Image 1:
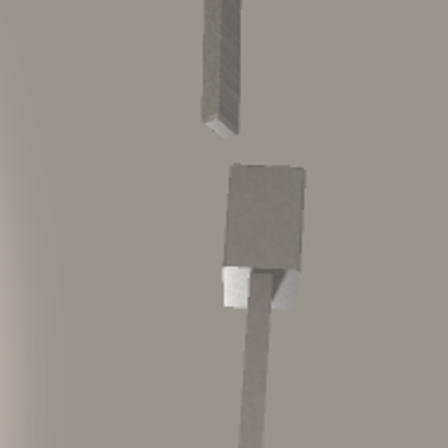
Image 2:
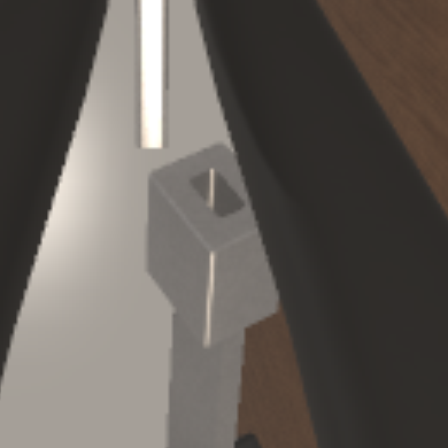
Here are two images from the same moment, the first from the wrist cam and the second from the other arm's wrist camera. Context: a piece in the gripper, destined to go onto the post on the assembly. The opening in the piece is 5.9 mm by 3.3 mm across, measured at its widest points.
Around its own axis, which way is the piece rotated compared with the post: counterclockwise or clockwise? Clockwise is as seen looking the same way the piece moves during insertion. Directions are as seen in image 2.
clockwise

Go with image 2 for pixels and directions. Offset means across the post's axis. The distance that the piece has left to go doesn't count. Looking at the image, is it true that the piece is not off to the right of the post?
No

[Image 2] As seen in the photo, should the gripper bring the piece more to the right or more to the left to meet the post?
It should bring it more to the left.
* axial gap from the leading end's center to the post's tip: 10 mm
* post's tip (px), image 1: (220, 129)
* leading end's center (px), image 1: (266, 190)

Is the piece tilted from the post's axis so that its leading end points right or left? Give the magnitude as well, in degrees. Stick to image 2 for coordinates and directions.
right, 2°
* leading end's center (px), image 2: (217, 192)

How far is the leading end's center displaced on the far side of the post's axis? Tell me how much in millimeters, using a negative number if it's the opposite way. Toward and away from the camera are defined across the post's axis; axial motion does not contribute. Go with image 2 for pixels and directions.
1
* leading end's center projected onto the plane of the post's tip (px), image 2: (219, 121)
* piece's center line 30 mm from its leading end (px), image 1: (252, 416)
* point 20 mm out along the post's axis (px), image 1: (218, 272)
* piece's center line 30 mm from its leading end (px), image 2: (203, 392)
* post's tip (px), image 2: (152, 130)
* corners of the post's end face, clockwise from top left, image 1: (204, 123), (217, 118), (236, 135), (224, 139)

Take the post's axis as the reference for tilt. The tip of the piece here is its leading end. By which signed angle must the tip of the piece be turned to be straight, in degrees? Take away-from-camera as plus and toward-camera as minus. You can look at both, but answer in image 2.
-3°

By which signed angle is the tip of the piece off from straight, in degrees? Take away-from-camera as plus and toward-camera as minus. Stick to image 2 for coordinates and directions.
+3°
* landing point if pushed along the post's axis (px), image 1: (267, 119)
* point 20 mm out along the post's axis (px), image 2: (152, 270)
